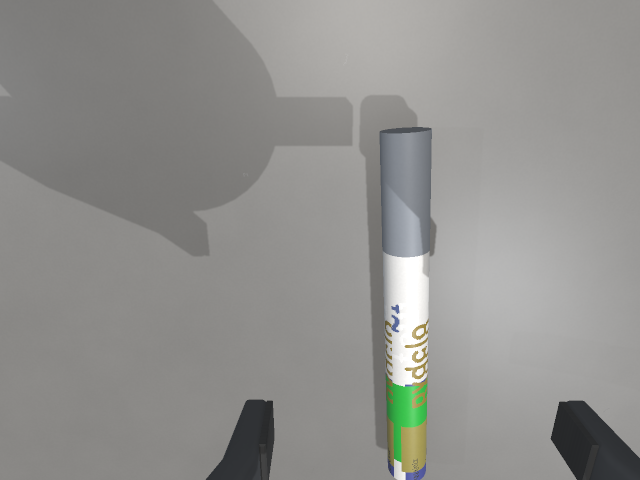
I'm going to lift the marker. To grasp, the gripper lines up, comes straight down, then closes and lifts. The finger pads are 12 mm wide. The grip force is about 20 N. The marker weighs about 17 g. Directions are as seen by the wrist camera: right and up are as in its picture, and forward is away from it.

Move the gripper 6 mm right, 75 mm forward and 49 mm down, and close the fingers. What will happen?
It's held firmly, and lifts cleanly.
